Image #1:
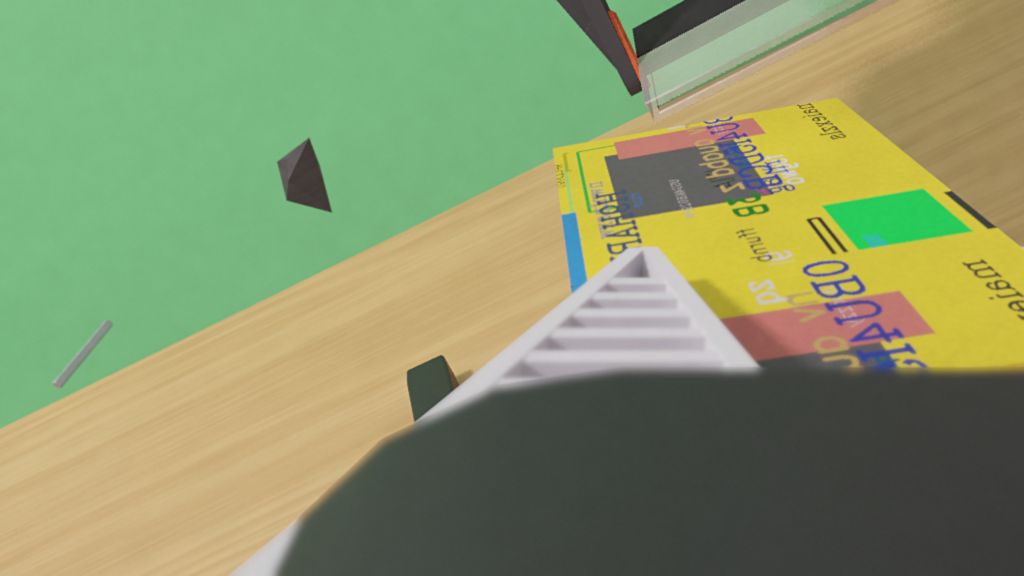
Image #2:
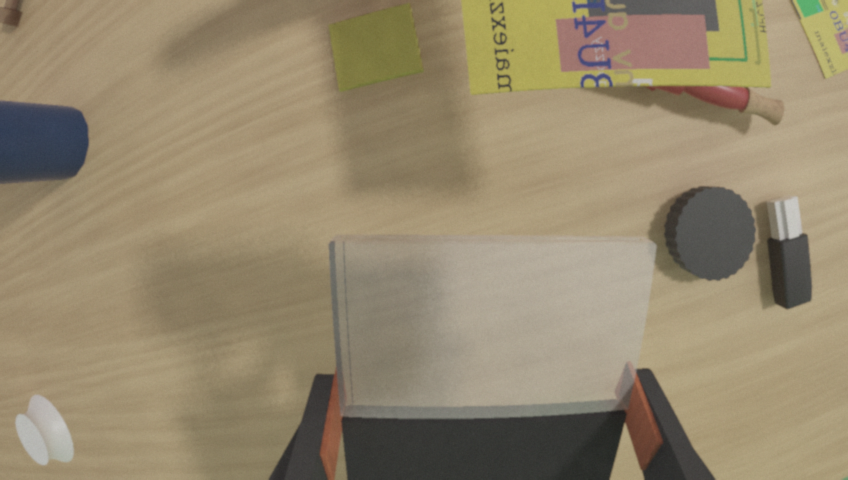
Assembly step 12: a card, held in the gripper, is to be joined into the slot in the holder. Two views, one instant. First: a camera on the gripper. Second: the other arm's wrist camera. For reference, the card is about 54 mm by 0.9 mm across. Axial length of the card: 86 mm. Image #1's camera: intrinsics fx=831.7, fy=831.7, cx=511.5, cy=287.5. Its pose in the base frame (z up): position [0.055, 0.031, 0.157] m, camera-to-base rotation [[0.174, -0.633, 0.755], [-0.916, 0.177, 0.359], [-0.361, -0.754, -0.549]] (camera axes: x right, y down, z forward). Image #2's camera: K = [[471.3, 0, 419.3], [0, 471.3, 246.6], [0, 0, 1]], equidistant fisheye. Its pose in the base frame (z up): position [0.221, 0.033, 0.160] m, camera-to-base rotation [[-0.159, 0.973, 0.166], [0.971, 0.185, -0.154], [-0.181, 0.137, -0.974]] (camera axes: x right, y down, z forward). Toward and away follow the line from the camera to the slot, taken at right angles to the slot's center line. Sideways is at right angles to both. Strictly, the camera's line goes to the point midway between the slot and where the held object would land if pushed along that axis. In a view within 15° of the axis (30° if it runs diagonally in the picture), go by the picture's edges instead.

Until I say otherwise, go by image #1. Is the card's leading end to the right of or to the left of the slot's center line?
left

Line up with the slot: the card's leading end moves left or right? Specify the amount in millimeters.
20.5 mm right

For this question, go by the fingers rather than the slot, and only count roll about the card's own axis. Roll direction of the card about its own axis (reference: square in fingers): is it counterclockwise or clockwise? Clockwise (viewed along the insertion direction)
counterclockwise

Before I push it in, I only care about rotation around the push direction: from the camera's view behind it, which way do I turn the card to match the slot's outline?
Counterclockwise

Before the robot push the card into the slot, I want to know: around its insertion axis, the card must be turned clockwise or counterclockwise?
Counterclockwise
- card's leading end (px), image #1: (692, 125)
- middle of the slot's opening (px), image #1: (775, 49)
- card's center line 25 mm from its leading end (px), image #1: (721, 172)
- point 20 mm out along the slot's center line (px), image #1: (795, 78)
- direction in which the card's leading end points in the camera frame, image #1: [0.00, -0.48, 0.88]
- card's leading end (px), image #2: (623, 86)
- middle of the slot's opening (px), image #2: (499, 238)
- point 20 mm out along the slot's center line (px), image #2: (502, 122)
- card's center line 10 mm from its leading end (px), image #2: (618, 28)
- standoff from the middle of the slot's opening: 27.3 mm
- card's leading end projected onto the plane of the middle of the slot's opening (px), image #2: (615, 243)
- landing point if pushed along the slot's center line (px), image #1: (679, 81)

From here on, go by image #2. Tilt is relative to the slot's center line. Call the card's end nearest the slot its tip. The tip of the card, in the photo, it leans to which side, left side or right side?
right

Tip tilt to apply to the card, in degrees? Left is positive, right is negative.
+5.1°
